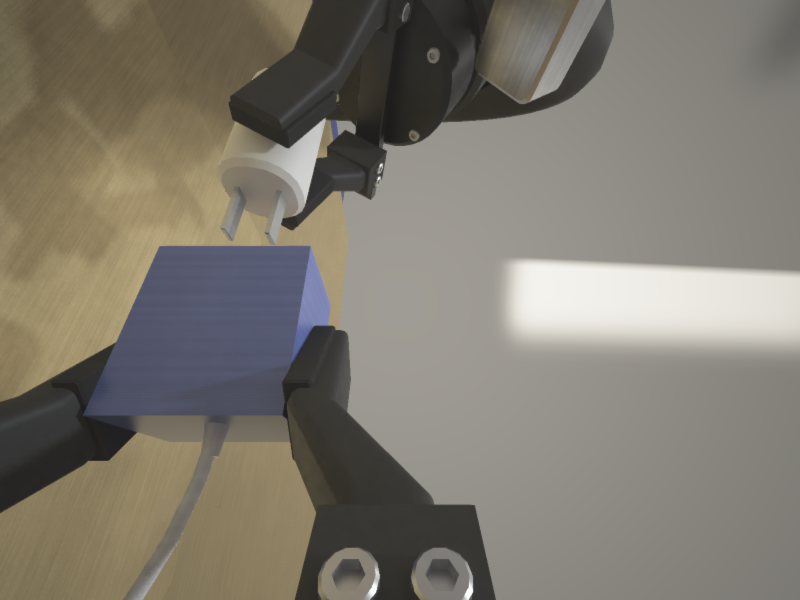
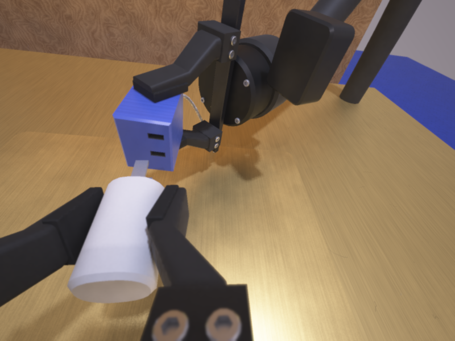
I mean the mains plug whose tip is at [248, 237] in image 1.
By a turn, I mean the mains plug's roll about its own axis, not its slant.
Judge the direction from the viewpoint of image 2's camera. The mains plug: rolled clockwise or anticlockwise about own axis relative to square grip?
clockwise
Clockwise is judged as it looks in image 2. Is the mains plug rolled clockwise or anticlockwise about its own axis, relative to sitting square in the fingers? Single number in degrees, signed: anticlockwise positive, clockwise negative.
-7
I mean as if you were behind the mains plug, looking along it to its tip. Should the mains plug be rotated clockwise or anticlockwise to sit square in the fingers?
anticlockwise
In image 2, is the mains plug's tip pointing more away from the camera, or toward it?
away
